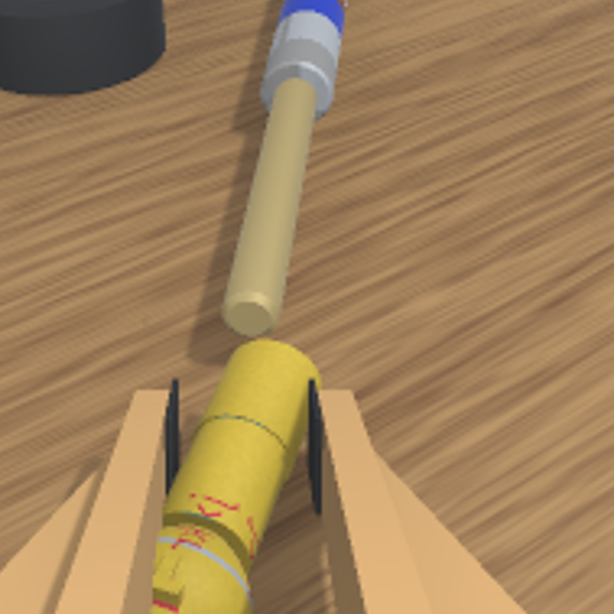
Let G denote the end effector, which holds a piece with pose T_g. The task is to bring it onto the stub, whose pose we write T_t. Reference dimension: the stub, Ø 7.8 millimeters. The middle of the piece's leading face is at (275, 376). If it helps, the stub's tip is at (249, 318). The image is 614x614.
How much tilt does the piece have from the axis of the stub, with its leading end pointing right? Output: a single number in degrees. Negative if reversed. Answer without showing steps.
+10
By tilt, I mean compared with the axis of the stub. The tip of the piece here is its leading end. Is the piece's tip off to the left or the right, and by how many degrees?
The right, 10°
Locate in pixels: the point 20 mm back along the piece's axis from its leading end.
(224, 493)
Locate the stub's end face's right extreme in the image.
(271, 322)
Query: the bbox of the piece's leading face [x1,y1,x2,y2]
[230, 338, 322, 412]
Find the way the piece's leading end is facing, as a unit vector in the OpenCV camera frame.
[0.31, -0.55, 0.77]
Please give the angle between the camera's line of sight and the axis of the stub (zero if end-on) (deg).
39
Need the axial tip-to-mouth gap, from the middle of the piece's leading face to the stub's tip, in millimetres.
11.1
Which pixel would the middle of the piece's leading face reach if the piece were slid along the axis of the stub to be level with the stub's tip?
(284, 320)
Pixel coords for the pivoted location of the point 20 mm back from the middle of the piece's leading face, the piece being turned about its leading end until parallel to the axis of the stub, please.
(255, 496)
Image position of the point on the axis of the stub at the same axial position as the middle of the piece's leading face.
(238, 373)
